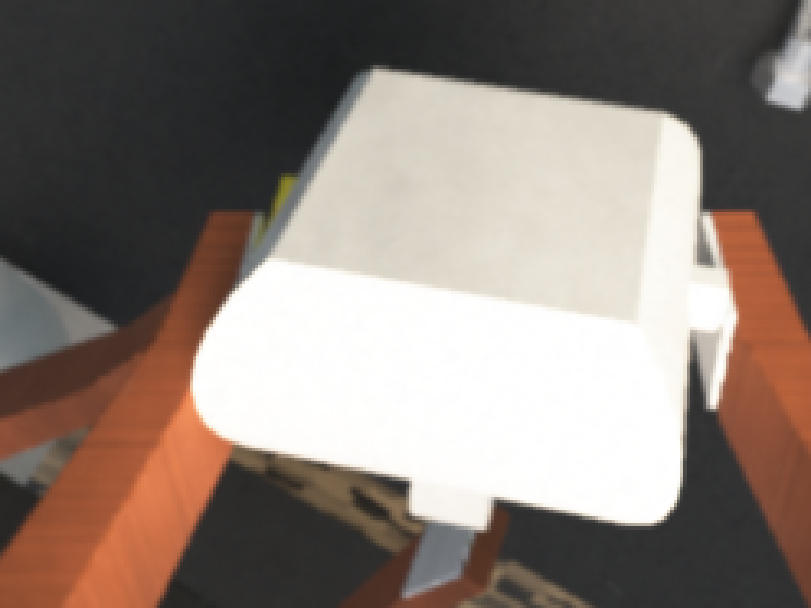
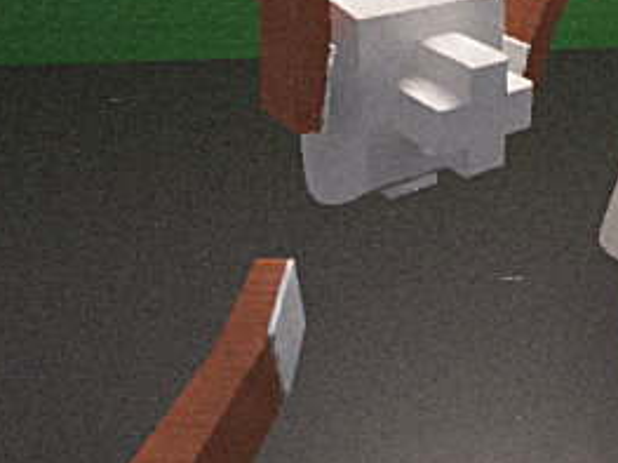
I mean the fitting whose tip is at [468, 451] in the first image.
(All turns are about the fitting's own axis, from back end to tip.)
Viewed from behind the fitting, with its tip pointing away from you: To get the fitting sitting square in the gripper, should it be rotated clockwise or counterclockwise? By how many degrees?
counterclockwise, 12 degrees
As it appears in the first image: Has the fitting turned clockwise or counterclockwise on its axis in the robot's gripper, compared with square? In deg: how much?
clockwise, 12 degrees
